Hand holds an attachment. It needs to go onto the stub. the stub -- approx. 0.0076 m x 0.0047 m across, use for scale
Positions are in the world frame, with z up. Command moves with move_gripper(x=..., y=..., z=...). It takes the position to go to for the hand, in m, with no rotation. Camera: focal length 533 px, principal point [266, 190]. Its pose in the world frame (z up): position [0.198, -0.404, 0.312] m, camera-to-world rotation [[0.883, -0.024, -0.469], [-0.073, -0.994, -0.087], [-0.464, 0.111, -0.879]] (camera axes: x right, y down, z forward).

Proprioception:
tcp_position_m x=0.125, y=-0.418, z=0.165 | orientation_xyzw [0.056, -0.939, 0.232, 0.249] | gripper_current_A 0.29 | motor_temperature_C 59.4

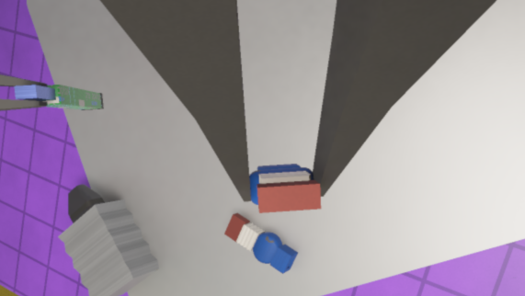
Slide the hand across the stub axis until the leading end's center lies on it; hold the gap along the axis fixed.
move_gripper(x=0.049, y=-0.380, z=0.212)
